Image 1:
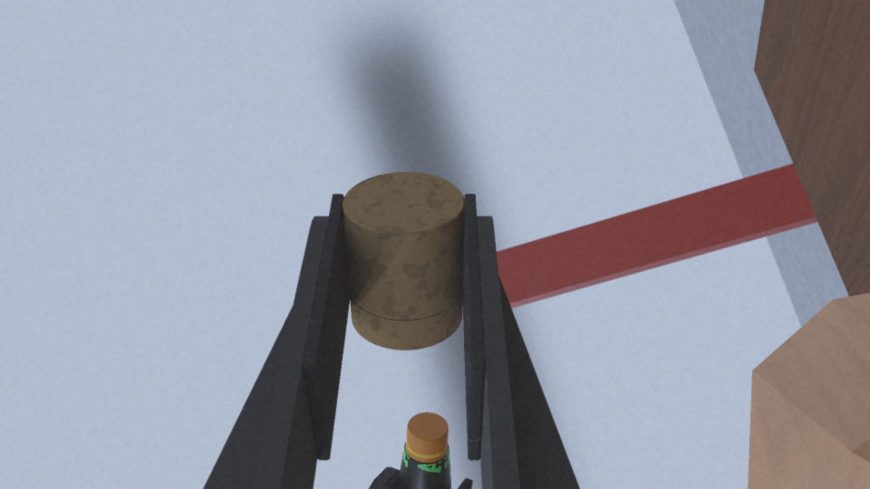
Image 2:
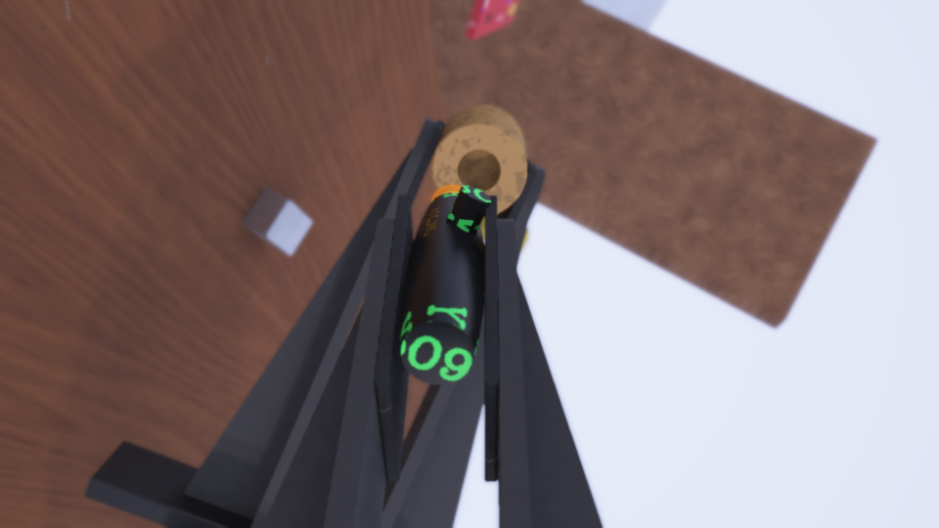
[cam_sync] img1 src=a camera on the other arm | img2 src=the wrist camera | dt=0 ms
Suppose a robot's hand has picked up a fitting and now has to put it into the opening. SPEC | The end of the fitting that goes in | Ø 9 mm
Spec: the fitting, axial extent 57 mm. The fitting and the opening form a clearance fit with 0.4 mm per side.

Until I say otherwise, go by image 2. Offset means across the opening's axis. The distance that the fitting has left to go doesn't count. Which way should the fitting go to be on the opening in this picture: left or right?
right

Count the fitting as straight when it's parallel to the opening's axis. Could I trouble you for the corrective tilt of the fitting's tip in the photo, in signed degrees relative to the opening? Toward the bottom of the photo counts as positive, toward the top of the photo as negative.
+4°
